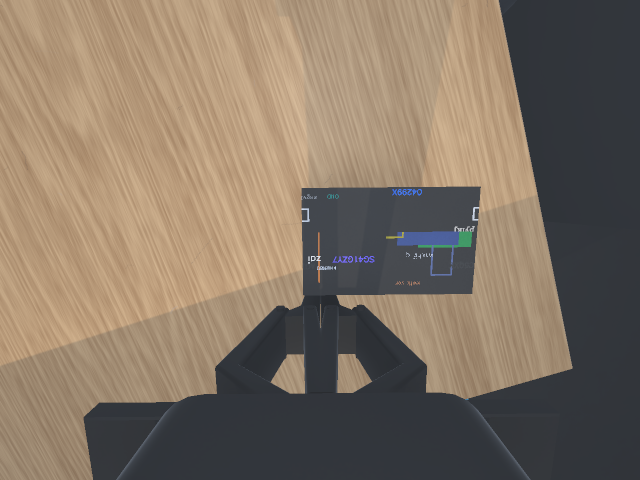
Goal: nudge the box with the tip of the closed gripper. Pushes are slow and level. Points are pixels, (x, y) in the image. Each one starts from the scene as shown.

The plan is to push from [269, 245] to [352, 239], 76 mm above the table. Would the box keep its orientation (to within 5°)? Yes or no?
Yes

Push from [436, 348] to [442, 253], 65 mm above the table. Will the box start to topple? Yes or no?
No

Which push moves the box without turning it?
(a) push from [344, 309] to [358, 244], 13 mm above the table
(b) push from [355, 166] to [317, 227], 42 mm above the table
(a)
